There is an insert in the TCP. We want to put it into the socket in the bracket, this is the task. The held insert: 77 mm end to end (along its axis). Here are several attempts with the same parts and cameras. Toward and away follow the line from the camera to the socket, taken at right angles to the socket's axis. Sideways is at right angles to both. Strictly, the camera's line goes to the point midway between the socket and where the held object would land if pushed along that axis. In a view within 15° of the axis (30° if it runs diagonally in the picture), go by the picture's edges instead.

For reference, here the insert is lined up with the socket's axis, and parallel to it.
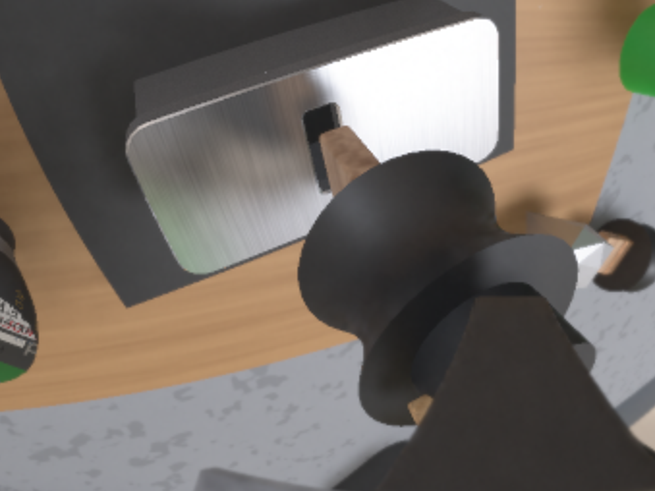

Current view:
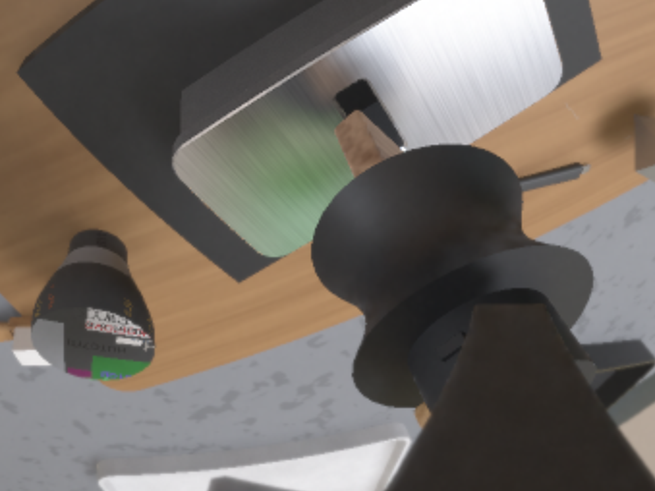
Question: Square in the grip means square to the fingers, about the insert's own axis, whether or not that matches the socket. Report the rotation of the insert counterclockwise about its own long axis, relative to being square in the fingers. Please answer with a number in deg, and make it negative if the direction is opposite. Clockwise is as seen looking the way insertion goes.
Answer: +31.5
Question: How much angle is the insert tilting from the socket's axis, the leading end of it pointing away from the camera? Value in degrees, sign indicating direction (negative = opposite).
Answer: -0.2
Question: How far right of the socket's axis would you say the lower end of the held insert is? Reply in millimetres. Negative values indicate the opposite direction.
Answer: -1.5

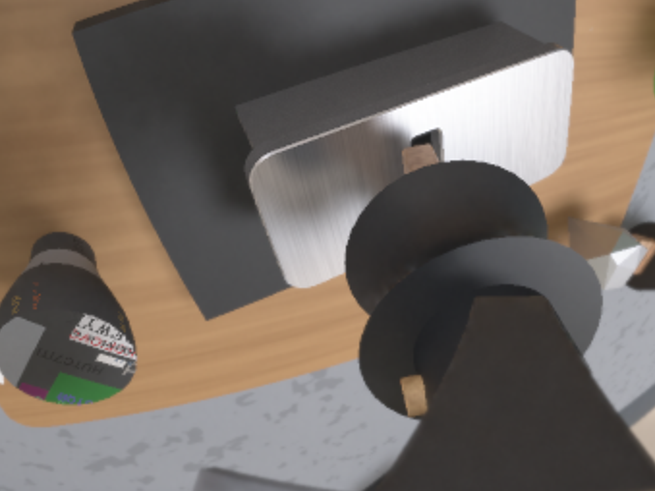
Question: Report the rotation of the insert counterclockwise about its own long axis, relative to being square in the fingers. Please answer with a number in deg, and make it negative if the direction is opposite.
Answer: -1.7
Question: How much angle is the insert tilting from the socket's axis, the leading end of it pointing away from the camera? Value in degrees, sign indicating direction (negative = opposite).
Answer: +16.8
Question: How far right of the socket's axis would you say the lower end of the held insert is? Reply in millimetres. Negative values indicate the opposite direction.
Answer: -3.4

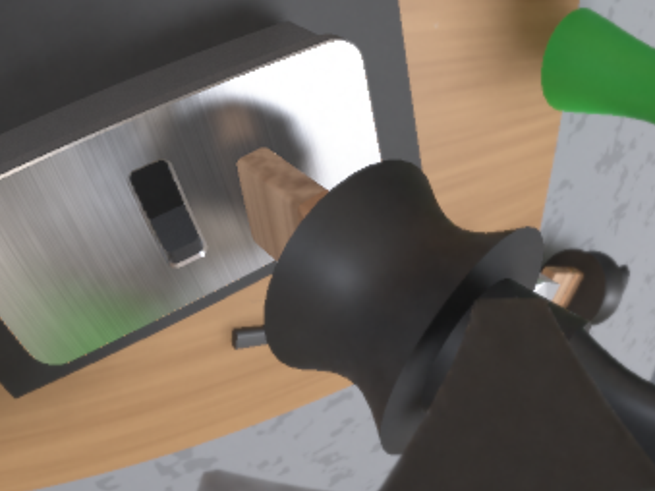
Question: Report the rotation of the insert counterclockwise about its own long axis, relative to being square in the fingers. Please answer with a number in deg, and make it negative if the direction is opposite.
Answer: -5.7
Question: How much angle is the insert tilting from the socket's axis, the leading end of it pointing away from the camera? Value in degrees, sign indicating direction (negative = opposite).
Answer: -9.6
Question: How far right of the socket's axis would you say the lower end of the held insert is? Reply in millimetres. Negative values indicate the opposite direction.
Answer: +15.5
